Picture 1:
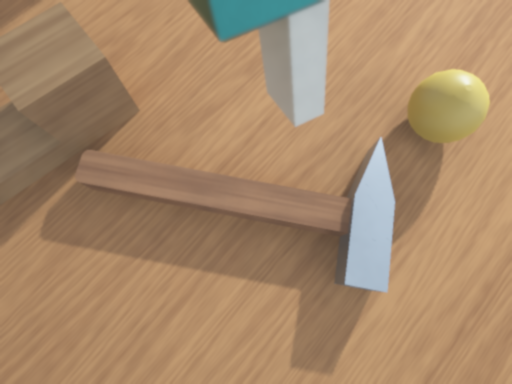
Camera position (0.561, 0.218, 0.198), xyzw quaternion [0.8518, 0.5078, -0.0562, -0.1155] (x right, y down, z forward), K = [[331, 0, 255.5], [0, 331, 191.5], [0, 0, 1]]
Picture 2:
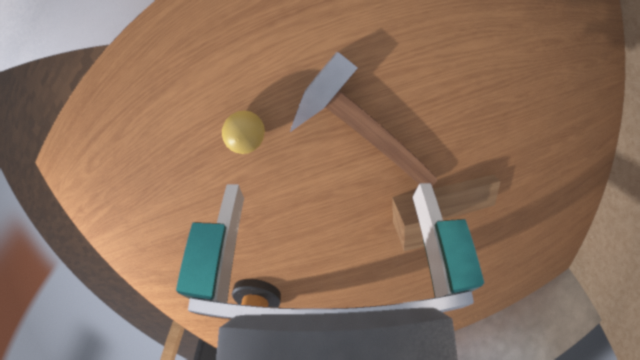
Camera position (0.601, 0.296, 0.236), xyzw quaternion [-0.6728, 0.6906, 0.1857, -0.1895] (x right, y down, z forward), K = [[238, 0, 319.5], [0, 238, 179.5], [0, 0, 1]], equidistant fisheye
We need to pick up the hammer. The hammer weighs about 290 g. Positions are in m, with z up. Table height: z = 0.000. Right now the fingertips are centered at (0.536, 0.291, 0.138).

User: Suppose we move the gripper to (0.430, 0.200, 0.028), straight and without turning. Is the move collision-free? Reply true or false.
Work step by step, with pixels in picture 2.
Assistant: Path of the gripper's tip: (330, 191) to (402, 212)
Height above the table: 0.138 m to 0.028 m
After 0.143 m, a finger hits the stepped block at (441, 217).
Answer: false

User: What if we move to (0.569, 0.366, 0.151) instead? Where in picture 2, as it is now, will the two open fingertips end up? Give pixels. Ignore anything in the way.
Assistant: (101, 155) and (253, 145)

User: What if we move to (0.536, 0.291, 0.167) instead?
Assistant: (224, 230) and (437, 227)

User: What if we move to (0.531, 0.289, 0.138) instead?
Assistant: (247, 199) and (417, 198)

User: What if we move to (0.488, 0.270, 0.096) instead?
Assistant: (295, 214) and (410, 211)

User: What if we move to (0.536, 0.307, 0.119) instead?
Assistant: (223, 174) and (378, 173)

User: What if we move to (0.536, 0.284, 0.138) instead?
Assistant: (254, 192) and (427, 191)

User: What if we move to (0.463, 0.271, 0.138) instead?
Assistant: (293, 278) and (418, 272)

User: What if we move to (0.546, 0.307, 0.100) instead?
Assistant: (230, 146) and (372, 145)
